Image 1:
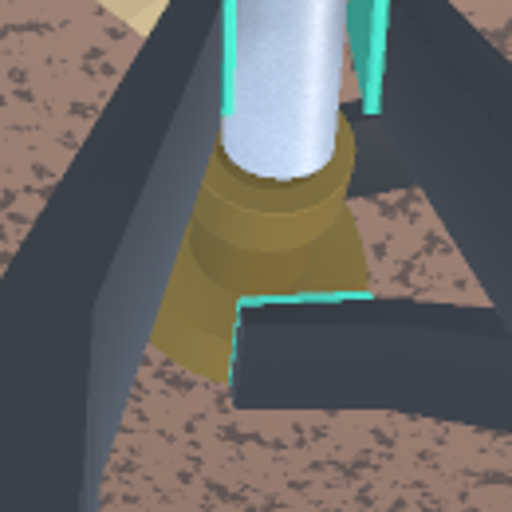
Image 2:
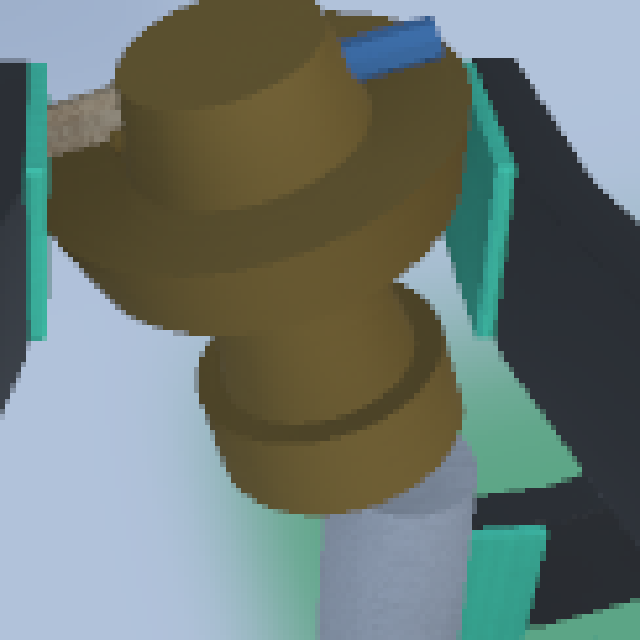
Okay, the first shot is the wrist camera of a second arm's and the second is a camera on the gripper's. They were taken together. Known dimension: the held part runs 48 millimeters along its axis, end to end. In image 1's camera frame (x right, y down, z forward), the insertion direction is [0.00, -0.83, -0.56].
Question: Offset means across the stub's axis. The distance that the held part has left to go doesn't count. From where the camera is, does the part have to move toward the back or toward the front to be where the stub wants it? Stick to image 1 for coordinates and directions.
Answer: front

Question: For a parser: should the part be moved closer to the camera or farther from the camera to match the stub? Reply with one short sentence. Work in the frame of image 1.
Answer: It should be moved closer to the camera.
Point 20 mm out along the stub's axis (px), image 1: (272, 243)
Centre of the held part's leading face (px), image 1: (269, 141)
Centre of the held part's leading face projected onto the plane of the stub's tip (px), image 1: (271, 112)
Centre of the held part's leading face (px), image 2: (340, 428)

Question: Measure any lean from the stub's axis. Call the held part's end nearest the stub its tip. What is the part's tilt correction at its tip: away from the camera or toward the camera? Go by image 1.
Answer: The tip needs 15° away from the camera.
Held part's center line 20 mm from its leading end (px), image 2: (294, 281)
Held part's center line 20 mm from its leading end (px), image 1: (256, 212)
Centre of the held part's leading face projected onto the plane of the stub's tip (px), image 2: (338, 466)
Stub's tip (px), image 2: (401, 463)
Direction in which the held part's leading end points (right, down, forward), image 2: [0.31, 0.80, 0.51]
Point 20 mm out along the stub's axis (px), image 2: (413, 316)
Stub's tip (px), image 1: (278, 141)
